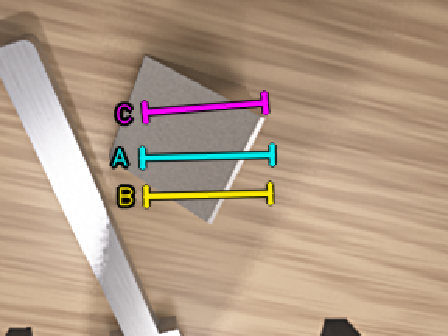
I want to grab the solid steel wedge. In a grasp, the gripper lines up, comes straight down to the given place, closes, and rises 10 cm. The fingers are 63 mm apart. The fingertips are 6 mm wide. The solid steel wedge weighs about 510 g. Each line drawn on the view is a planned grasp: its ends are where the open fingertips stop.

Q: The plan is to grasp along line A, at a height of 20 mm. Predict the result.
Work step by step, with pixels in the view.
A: Open fingertips: [142, 157] and [272, 154]
Way in: clear.
The fingers overlap it by 18 mm from their tips.
They meet a corner or a slope.
That's too steep for friction to hold.
Answer: It slips out of the fingers as they lift.
